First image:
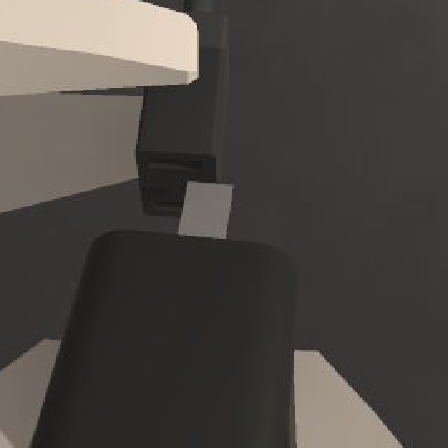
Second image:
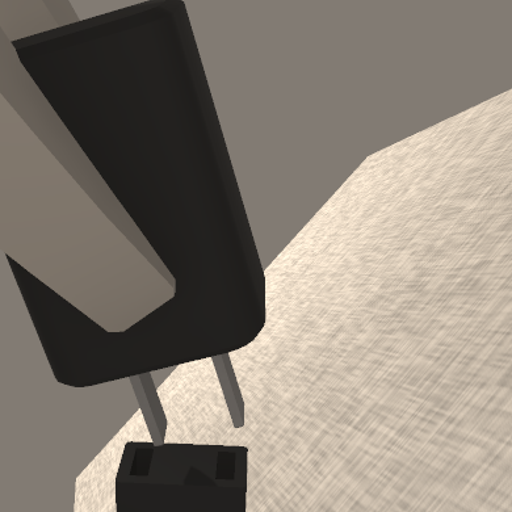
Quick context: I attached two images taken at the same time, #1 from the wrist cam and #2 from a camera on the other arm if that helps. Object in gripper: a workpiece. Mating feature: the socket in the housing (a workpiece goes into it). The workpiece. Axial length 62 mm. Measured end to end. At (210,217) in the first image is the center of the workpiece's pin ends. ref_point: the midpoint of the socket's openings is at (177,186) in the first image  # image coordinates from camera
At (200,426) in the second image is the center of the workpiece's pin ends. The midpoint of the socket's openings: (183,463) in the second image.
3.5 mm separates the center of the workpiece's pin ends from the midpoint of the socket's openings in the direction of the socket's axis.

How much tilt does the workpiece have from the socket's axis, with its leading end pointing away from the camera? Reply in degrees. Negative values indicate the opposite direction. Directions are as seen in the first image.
17
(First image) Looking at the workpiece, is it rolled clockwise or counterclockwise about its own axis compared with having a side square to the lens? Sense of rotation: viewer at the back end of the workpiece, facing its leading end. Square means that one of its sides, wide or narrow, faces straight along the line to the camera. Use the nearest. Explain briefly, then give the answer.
Across its leading end, its midline runs from (188,215) to (231,219)
Square to the camera, that would run from (188,213) to (231,221)
So it's rolled about 6° counterclockwise
Final answer: counterclockwise
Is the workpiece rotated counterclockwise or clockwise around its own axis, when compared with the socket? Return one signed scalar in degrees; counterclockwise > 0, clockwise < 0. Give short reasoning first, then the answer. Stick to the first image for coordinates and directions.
Across its leading end, its midline runs from (188,215) to (231,219)
Matched to the socket, that would run from (188,215) to (231,219)
So it's rolled about 0°
Final answer: 0
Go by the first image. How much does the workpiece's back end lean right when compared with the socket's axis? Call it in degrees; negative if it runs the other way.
-4
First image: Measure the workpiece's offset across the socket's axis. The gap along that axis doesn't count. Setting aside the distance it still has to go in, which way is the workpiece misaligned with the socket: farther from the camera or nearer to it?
Farther
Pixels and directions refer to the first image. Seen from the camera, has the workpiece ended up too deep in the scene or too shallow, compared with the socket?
Too deep
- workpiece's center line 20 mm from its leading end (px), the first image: (190,328)
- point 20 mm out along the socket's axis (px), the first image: (162,318)
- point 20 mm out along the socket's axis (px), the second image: (185,342)
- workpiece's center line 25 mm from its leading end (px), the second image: (151,283)
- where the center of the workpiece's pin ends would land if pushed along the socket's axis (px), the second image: (200,446)
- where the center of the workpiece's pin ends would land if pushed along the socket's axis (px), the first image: (212,195)
